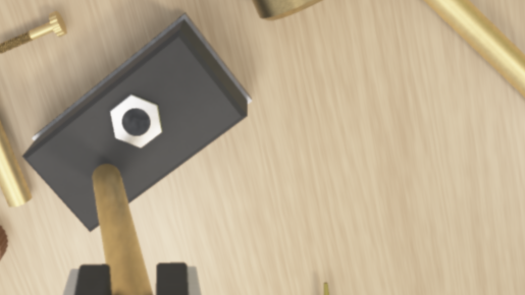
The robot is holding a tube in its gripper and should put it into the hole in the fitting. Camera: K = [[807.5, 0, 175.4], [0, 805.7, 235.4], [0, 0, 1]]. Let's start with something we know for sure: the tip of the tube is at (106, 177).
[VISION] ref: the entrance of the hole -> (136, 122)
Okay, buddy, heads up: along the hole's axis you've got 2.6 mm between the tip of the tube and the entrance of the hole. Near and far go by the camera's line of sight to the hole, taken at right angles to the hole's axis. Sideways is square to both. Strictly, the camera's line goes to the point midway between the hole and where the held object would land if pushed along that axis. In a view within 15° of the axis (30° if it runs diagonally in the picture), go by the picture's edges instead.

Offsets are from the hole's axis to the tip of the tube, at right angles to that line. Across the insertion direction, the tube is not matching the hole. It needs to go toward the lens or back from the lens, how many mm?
Toward the lens, 24.0 mm.
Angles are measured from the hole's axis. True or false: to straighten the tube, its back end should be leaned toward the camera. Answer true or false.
false
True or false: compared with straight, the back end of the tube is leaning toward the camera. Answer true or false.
true
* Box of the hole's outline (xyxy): [121, 107, 150, 136]
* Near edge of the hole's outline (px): (142, 109)
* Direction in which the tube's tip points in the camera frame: [-0.14, -0.35, 0.93]
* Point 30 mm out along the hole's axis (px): (125, 146)
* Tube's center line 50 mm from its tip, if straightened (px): (82, 229)
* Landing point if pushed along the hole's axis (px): (107, 175)
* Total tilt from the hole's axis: 13°
